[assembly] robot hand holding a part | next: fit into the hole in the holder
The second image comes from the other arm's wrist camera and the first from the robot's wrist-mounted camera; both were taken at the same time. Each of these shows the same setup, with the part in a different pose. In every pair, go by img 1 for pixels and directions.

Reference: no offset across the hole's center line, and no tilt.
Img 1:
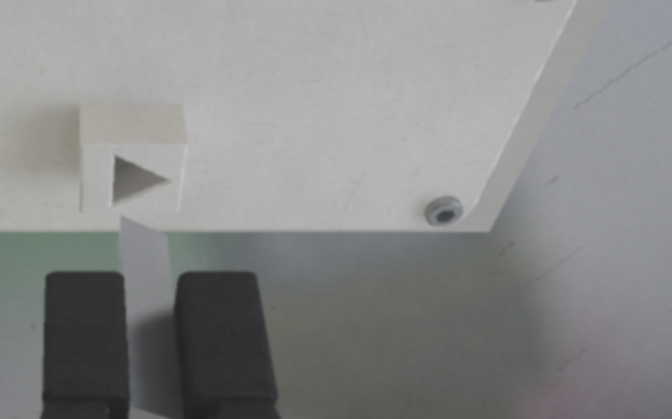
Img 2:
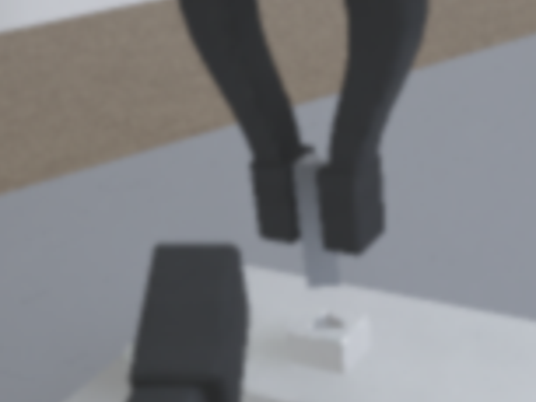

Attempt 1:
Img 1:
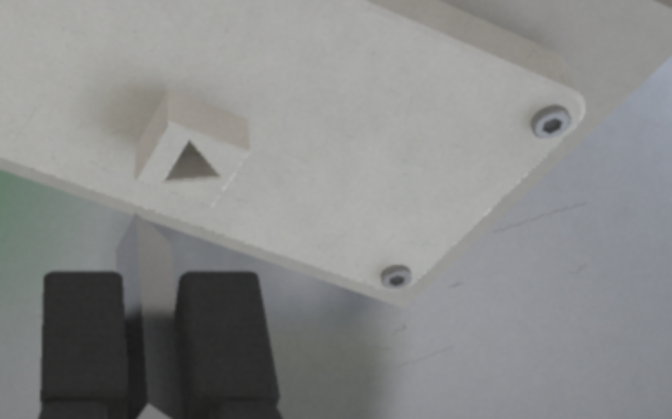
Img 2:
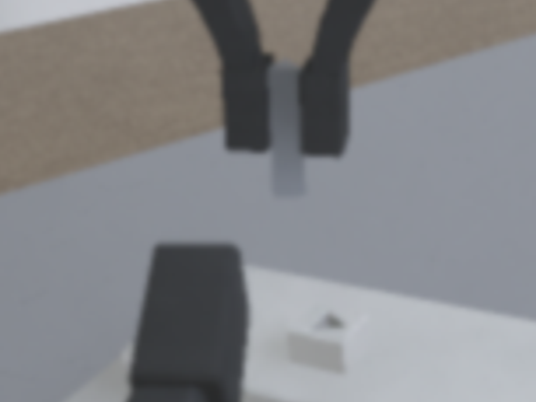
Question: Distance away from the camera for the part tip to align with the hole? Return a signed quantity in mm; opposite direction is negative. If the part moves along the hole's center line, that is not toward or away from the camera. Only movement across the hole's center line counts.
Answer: +11.3

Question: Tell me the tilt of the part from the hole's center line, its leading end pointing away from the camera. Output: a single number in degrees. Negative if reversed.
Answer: -2

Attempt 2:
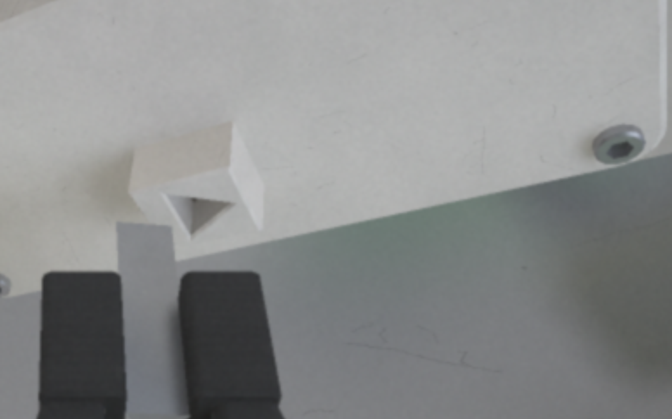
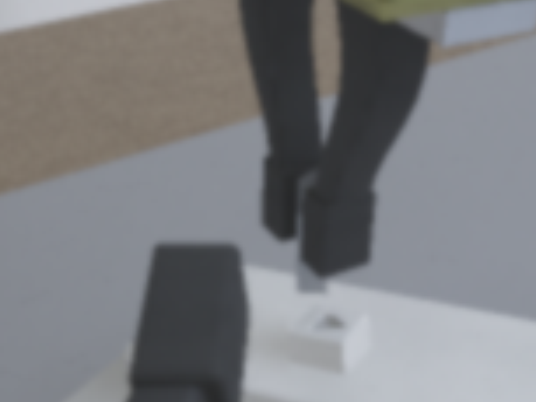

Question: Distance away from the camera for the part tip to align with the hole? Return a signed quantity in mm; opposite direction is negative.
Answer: +0.9

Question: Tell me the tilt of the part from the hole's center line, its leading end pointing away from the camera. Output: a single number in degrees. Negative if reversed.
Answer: +4

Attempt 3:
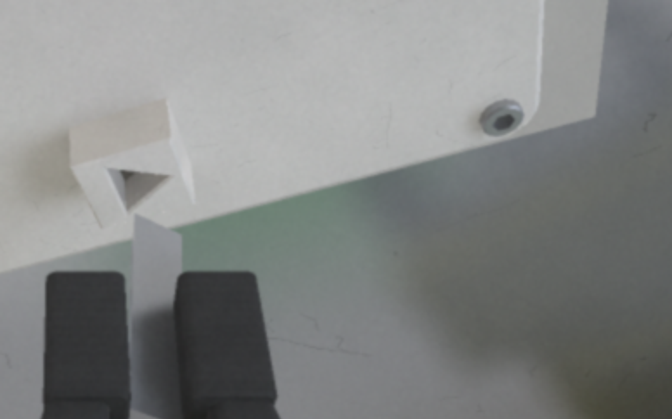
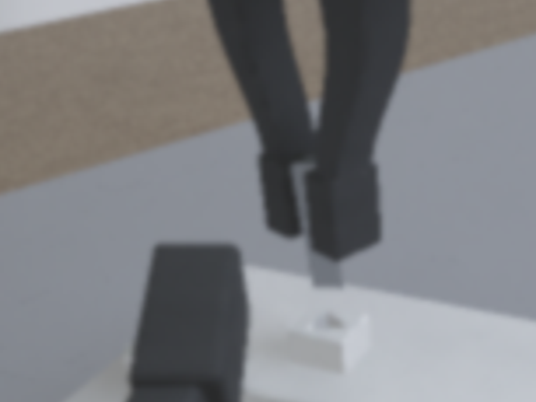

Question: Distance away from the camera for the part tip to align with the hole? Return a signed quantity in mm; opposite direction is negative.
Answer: +1.0

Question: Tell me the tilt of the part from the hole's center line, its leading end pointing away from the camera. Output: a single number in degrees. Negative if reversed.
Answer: -1

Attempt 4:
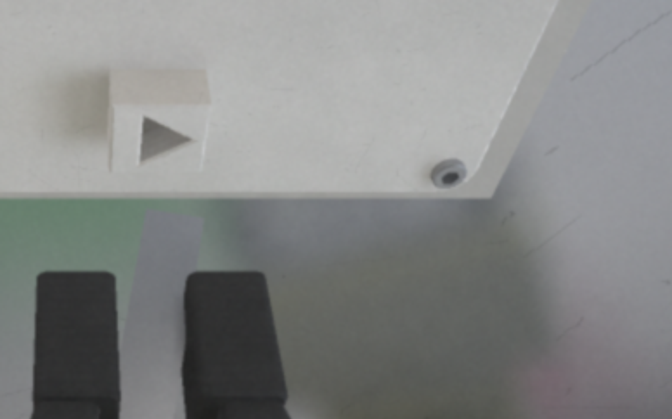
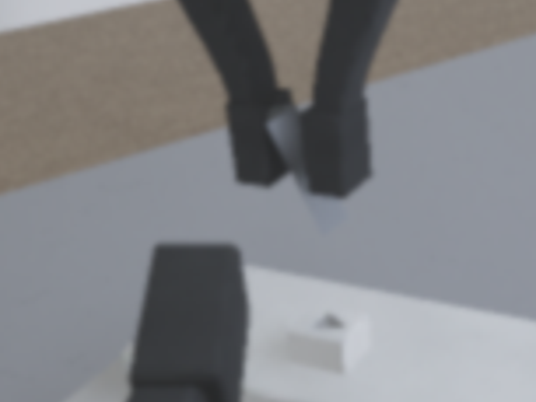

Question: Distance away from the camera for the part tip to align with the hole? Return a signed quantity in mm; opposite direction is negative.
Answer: +5.3

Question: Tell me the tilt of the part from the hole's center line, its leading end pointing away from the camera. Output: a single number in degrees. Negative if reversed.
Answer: -13

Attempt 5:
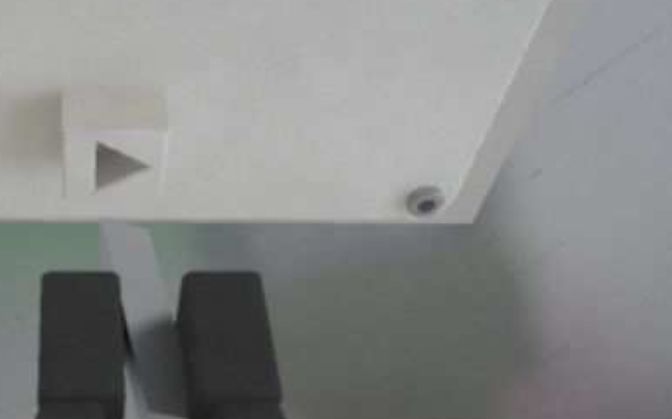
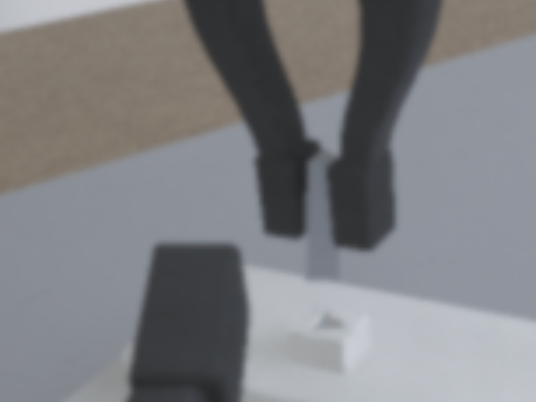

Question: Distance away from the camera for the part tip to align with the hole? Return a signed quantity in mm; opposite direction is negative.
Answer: -0.4

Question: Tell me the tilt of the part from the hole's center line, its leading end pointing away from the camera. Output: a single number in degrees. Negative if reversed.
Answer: -3
